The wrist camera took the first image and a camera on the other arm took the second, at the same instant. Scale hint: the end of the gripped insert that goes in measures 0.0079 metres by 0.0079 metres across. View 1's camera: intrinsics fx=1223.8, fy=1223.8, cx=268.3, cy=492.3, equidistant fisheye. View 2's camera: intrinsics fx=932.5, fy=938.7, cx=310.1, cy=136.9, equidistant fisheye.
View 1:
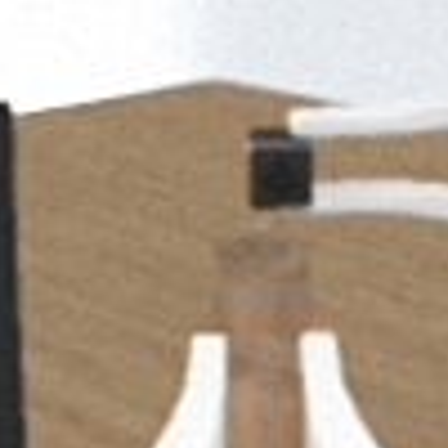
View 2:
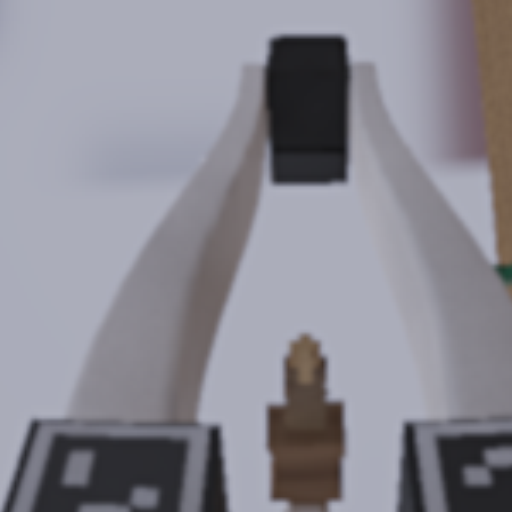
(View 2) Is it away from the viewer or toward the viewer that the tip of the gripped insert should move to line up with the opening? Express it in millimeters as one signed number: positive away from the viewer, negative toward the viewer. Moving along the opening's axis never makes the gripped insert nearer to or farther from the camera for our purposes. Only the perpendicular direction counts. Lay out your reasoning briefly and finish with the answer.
View 2: tip at (304, 344), opening at (309, 161)
View 1: tip at (262, 243), opening at (281, 178)
Let g be the gap along the axis, d the offset away from view 2's camera, and s the offset to the right in view 2
s ≈ -1.5 mm
In view 2 it looks 42.6 mm out along the axis: 0.8 g - 0.6 d = 42.6
In view 1 it looks -4.4 mm across the axis (right is positive): -1.0 d - 0.07 s = -4.4
Solving: g = 56.6 mm, d = 4.5 mm
Answer: -4.5

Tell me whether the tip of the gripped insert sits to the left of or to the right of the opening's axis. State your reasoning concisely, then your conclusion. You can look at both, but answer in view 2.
Tip at (304, 344), opening at (309, 161)
Gap along the axis ≈ 56.5 mm
Pushed straight in, it lands at (301, 147)
Its miss has a component of 7.6 px to the left
Scale that way ≈ 5.18 px/mm
Offset = 7.6 / 5.18 = 1.5 mm
Answer: Left

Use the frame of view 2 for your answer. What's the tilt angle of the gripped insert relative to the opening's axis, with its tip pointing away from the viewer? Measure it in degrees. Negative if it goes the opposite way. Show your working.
Tip at (304, 344)
50 mm back along its center line: (306, 465)
If it were straight, that would be at (307, 465)
The difference has a component of 0.0 px toward the viewer
At about 2.98 px/mm, that's 0.0 / 2.98 = 0.0 mm
Its tail end leans asin(0.0 / 50) = 0° that way
Answer: 0

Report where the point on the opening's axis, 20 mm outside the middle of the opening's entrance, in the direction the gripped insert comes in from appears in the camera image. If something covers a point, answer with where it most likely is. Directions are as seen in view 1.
(282, 200)

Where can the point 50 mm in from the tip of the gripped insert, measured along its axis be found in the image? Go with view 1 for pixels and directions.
(263, 341)

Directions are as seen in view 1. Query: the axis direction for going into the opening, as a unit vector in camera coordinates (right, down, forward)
[-0.01, -0.48, 0.88]

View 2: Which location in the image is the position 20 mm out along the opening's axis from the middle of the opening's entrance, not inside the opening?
(310, 239)

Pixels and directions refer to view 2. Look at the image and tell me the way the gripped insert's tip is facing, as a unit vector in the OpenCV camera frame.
[0.00, -0.82, -0.58]

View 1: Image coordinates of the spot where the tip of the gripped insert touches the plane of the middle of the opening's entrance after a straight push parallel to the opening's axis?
(261, 172)

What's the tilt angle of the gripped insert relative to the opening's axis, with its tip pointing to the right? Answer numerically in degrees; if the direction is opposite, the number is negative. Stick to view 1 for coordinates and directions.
0
